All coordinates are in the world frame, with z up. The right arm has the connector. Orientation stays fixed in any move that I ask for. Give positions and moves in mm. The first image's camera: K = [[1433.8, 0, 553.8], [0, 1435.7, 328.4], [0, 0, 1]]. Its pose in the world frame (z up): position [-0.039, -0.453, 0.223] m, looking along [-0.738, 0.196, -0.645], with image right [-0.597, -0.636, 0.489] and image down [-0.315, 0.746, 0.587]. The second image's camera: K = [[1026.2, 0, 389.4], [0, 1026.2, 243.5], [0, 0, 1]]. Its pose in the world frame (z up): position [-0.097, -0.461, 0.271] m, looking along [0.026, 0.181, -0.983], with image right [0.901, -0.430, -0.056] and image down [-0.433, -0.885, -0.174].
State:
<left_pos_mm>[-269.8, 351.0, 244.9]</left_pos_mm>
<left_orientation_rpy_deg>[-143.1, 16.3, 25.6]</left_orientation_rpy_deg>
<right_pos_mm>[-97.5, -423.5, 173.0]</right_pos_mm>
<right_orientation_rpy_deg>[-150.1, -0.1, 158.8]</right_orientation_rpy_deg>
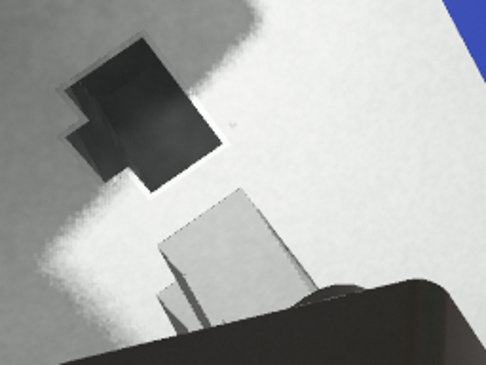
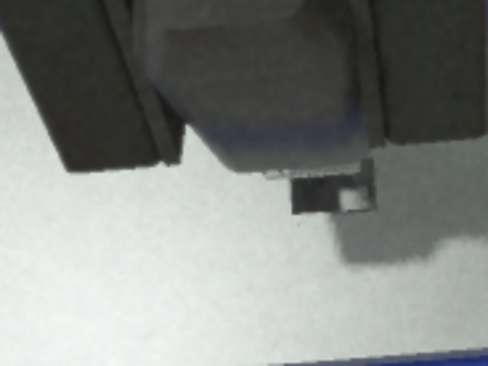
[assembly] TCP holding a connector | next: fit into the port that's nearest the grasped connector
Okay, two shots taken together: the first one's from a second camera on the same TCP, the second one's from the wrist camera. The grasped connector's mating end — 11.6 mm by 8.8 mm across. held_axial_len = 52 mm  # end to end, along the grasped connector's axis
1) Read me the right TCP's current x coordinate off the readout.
-97.5
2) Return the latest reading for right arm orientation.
[-150.1, -0.1, 158.8]
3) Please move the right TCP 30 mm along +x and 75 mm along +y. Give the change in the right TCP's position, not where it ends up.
[30.0, 75.0, 0.0]
